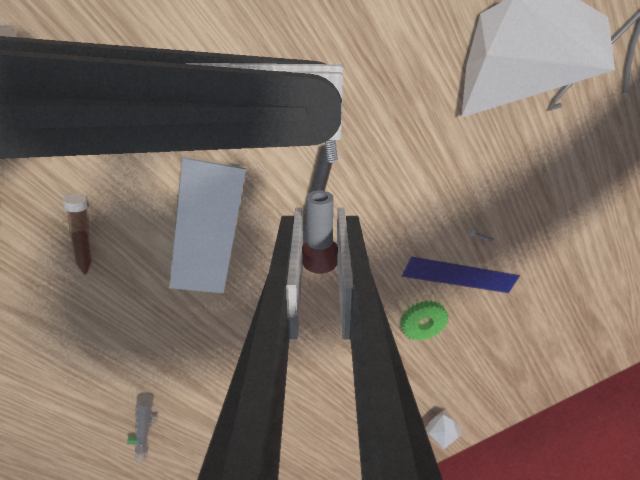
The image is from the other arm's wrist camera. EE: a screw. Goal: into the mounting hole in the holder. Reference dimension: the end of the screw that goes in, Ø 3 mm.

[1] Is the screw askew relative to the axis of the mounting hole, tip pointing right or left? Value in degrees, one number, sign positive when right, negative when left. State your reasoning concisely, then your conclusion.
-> Tip at (332, 160)
10 mm back along its center line: (328, 125)
If it were straight, that would be at (333, 124)
The difference has a component of 5.0 px left
At about 3.9 px/mm, that's 5.0 / 3.9 = 1.3 mm
Its tail end leans asin(1.3 / 10) = 7° that way, so its tip points right
So: 7

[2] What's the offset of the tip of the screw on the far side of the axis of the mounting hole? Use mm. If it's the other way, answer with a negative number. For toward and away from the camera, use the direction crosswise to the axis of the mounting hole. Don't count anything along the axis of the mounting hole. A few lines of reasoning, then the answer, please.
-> Tip at (332, 160), mounting hole at (319, 197)
Gap along the axis ≈ 7.1 mm
Pushed straight in, it lands at (332, 183)
Its miss has a component of 13.9 px away from the camera
Scale that way ≈ 1.78 px/mm
Offset = 13.9 / 1.78 = 7.8 mm
So: 7.8

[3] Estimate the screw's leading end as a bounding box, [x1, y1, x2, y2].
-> [327, 157, 338, 163]

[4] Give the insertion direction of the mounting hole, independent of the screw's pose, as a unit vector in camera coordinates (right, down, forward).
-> [0.00, 0.81, 0.58]

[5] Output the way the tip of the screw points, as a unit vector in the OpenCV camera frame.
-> [0.13, 0.76, 0.64]

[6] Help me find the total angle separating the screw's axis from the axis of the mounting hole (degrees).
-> 9 deg
